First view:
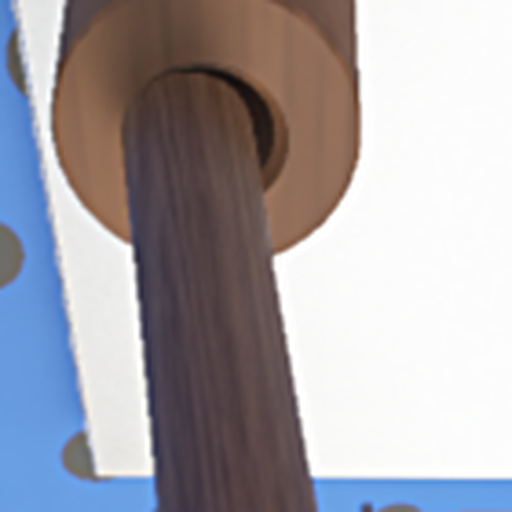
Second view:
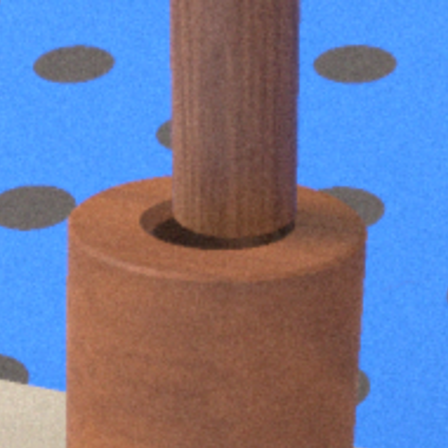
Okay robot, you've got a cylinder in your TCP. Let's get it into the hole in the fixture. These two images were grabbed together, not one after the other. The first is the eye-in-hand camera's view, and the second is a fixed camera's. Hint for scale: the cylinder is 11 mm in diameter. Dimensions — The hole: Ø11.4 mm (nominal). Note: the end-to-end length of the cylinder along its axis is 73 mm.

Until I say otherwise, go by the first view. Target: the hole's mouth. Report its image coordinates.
[207, 141]
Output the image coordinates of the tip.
[186, 136]
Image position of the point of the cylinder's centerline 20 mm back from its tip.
[208, 297]
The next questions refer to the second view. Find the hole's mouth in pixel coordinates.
[216, 222]
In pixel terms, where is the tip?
[234, 209]
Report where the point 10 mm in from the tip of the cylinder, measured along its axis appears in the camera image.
[234, 104]
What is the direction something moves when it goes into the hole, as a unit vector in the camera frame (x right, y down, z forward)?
[-0.01, 0.88, 0.47]
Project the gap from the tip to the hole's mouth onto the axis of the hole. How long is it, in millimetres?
1 mm
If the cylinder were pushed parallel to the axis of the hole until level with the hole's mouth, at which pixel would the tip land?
[234, 217]
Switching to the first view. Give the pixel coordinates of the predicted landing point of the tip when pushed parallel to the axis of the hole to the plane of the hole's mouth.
[187, 130]
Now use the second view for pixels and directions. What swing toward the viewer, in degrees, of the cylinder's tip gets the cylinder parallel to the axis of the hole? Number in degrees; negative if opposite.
6
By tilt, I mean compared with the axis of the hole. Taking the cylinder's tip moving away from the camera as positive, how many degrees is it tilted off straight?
6°
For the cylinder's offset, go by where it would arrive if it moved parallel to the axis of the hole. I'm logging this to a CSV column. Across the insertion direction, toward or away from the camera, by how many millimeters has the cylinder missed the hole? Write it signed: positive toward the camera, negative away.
-1
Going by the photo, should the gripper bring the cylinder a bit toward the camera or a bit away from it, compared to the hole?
A bit toward the camera, 1 mm.
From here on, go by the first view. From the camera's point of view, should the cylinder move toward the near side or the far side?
Toward the far side.
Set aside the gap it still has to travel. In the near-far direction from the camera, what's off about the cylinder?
It's too near the camera.
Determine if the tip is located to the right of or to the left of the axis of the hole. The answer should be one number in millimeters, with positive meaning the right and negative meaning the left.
-2
